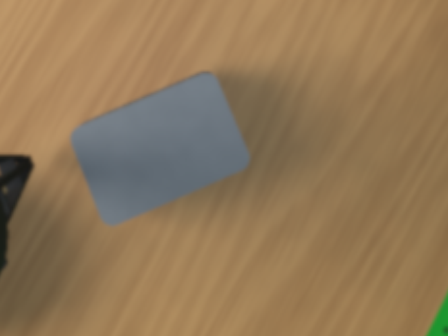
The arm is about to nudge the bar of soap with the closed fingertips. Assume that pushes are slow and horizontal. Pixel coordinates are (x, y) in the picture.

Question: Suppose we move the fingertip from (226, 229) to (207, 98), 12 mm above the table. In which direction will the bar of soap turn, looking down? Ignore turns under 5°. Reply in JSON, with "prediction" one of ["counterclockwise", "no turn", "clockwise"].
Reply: {"prediction": "counterclockwise"}
